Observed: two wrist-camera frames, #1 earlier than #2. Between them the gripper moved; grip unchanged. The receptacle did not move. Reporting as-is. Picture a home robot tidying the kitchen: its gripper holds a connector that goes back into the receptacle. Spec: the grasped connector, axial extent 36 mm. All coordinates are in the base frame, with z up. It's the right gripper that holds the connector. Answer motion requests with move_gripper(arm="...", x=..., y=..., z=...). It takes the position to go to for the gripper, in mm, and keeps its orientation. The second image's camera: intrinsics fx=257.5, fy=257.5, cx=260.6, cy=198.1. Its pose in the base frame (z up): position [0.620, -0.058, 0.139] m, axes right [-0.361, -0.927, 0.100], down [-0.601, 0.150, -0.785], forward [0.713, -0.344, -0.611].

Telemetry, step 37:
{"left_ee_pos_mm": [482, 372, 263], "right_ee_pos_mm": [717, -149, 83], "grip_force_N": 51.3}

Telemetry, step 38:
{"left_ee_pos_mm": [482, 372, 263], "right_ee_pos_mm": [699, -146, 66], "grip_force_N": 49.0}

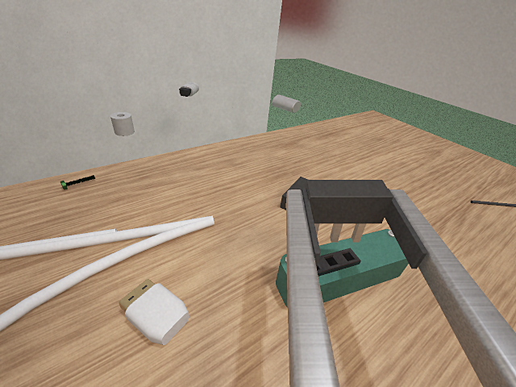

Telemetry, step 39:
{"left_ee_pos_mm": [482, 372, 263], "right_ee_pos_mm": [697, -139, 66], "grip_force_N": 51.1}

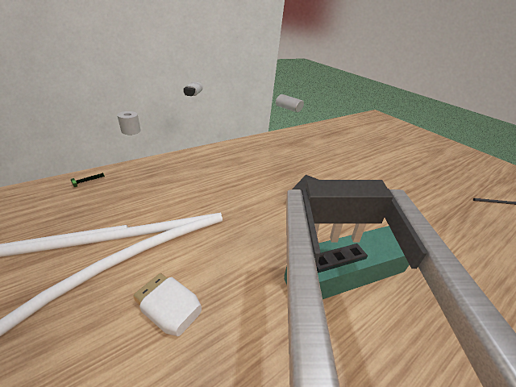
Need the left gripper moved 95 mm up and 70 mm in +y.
move_gripper(arm="left", x=482, y=442, z=358)

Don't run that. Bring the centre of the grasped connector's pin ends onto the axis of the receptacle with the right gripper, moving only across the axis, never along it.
move_gripper(arm="right", x=694, y=-146, z=66)

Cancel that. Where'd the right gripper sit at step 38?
[699, -146, 66]

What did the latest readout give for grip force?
51.1 N
